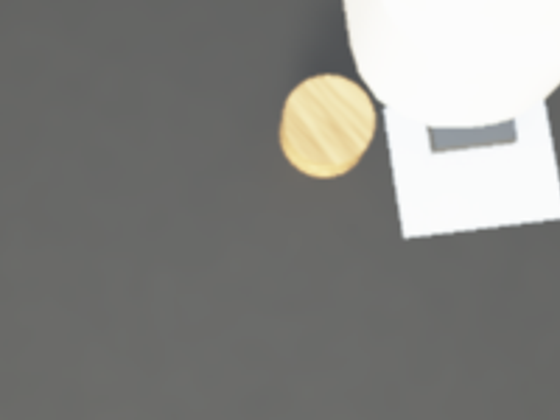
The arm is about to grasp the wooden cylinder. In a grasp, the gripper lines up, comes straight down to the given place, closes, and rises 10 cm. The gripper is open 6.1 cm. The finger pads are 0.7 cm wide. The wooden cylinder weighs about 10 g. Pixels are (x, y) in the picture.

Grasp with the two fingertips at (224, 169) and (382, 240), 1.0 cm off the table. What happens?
The fingers miss it, and close on air.
